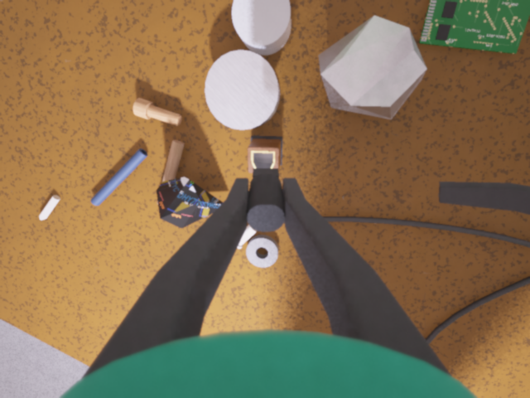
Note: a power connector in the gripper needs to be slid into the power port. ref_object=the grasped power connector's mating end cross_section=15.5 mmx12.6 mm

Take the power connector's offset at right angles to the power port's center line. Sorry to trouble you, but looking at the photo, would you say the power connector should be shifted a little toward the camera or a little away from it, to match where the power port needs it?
away
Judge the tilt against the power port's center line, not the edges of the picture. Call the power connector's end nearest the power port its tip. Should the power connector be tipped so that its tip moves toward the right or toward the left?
Its tip should move toward the right.
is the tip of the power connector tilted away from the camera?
yes
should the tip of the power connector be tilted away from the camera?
no
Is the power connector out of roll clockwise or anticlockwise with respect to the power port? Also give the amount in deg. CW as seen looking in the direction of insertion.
0 degrees
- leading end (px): (265, 177)
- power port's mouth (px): (263, 160)
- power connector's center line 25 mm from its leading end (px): (265, 194)
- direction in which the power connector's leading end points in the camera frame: [0.00, -0.42, 0.91]
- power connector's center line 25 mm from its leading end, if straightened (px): (260, 194)
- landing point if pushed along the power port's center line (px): (271, 158)
